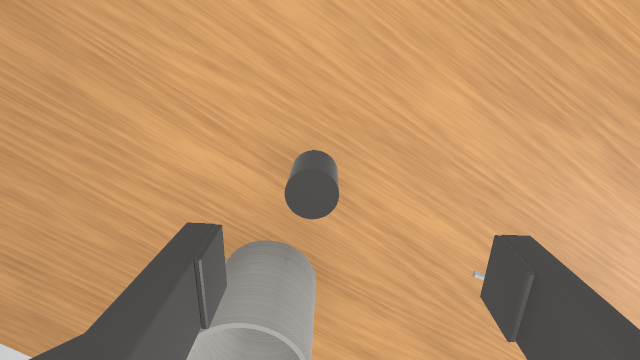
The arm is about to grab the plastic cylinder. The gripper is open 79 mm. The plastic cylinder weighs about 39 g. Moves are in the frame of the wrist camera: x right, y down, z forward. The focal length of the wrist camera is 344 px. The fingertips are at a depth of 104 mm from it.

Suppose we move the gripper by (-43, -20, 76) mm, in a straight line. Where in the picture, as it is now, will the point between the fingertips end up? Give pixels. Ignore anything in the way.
(258, 188)

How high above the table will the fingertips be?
84 mm

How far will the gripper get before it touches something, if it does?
All the way

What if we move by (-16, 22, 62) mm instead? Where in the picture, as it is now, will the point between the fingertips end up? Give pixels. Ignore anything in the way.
(307, 277)

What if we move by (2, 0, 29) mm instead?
(352, 243)
